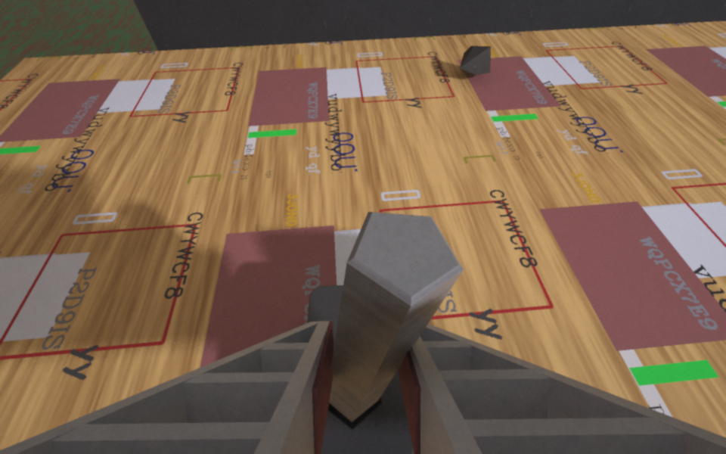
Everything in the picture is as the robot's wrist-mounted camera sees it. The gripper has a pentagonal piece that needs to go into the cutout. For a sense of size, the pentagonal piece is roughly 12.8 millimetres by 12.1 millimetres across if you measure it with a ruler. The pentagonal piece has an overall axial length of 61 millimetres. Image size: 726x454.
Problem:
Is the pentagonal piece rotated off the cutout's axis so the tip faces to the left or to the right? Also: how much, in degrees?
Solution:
Left, 8°
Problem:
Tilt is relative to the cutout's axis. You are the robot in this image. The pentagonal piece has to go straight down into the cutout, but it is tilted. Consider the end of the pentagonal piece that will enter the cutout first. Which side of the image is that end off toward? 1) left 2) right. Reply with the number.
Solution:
1
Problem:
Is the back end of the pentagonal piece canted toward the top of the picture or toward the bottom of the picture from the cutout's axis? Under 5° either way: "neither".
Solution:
neither
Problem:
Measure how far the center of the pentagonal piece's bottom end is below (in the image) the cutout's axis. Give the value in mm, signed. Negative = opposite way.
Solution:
0
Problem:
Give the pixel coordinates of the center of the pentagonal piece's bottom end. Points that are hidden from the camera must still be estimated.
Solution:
(351, 391)
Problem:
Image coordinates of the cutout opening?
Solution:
(351, 392)
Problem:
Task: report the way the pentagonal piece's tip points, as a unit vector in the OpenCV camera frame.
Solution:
[-0.12, 0.64, 0.76]
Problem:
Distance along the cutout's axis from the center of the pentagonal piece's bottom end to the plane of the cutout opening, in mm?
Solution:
Hard to tell when looking along the axis: roughly 0 to 10 mm. A side view would help.
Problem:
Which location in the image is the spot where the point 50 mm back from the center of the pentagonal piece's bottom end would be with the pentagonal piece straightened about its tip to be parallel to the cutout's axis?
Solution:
(337, 313)
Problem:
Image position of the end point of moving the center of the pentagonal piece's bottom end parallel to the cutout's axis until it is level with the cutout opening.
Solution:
(352, 393)
